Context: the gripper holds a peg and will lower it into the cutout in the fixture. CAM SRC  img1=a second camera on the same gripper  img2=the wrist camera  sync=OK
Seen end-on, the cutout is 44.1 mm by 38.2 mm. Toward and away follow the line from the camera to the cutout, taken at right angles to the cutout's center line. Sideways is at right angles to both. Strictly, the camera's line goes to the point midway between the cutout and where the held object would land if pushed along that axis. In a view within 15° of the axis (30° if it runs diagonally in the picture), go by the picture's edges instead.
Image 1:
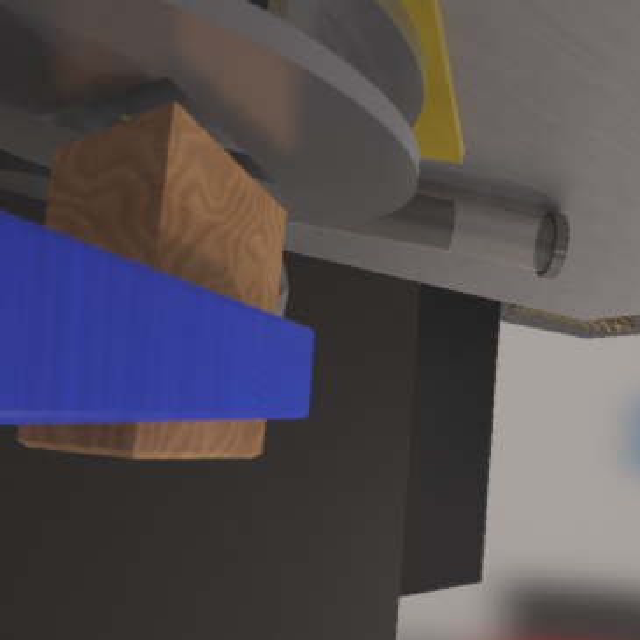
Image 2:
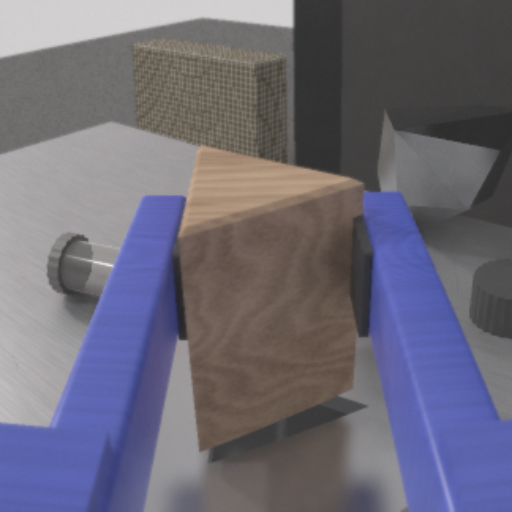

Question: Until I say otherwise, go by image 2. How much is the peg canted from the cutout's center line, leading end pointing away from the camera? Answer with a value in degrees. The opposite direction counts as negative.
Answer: 5
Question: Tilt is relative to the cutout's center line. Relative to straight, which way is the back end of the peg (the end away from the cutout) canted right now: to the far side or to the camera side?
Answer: Camera side
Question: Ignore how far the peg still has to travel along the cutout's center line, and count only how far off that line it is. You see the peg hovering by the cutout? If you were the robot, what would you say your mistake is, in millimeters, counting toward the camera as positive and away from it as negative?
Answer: +1 mm
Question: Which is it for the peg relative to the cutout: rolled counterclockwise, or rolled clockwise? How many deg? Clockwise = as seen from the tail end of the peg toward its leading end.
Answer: Counterclockwise, 3 degrees
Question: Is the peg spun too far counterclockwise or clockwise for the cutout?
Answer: Counterclockwise
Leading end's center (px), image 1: (180, 155)
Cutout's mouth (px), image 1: (167, 133)
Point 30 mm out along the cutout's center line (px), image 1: (158, 282)
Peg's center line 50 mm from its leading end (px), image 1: (151, 403)
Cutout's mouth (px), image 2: (268, 406)
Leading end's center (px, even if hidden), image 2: (254, 395)
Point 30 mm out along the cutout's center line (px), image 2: (266, 307)
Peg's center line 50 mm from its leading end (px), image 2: (248, 222)
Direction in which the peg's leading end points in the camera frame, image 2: [0.02, 0.95, 0.32]
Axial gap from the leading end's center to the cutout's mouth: 4 mm
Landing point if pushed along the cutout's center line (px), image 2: (255, 408)
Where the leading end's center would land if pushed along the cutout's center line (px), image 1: (181, 133)
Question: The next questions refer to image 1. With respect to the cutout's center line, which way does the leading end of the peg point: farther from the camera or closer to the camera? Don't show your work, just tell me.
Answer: Farther
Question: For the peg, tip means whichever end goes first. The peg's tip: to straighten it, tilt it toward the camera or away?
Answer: Toward, by 4°.
